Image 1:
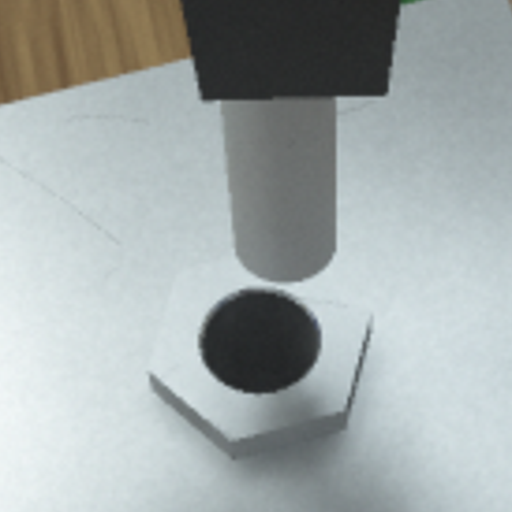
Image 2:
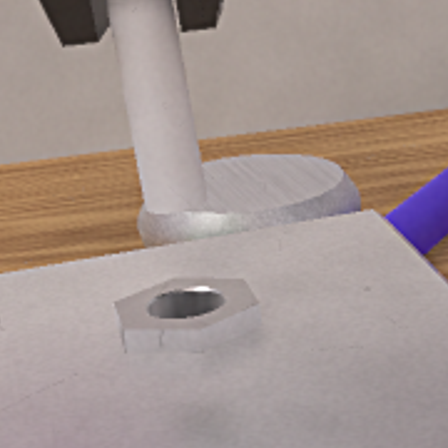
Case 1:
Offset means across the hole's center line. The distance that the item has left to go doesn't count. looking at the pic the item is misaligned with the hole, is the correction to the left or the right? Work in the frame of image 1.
to the left

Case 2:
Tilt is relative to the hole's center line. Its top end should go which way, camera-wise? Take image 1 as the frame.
Toward the camera.

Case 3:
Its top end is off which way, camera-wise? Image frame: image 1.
Away from the camera.
